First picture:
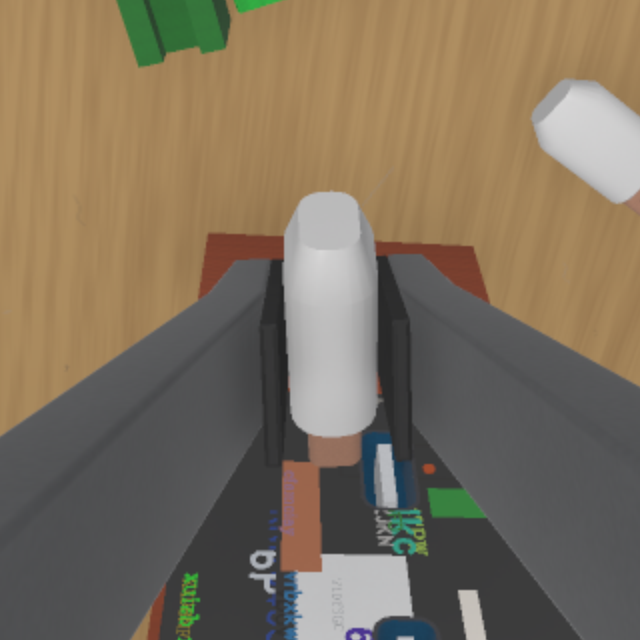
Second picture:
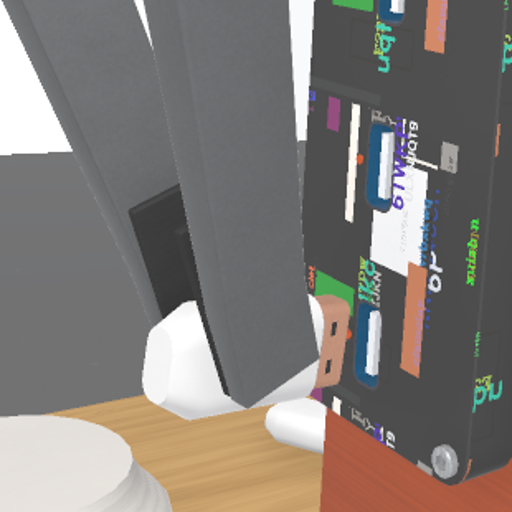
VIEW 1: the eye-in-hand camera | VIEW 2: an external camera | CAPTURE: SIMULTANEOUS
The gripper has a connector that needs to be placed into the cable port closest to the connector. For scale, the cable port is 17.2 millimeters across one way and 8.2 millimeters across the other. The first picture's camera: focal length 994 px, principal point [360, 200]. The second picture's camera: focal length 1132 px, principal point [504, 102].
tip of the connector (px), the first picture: [333, 423]
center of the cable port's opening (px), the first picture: [387, 468]
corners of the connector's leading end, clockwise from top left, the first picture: [307, 384], [355, 382], [361, 466], [309, 468]
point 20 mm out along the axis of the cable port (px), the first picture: [401, 372]
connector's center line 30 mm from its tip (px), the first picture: [330, 267]
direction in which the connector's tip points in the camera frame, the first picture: [0.00, 0.82, 0.58]
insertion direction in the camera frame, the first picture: [-0.09, 0.87, 0.48]
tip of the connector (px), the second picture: [333, 339]
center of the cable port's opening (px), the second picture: [367, 344]
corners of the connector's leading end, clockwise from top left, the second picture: [326, 291], [352, 302], [339, 387], [314, 374]
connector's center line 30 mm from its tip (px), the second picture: [198, 359]
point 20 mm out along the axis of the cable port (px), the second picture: [284, 363]
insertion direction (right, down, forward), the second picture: [0.74, -0.04, 0.67]
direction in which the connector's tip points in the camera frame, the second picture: [0.65, 0.05, 0.75]
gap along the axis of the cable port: 16.2 mm
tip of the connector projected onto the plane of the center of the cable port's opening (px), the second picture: [401, 324]
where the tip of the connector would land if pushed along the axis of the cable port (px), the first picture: [325, 502]
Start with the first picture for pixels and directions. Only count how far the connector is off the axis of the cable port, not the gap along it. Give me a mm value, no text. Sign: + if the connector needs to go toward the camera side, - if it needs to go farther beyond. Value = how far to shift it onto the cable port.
-9.3
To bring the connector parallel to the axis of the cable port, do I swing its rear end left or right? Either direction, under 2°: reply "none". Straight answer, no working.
right
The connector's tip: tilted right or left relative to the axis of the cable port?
right
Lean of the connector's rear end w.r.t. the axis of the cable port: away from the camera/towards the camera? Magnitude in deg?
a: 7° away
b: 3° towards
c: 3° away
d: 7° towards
d
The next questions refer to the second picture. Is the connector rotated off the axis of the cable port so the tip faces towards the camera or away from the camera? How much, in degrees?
away, 8°
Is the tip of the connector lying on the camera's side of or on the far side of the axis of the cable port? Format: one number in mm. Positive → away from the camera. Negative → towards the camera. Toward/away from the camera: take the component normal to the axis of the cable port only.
-12.9
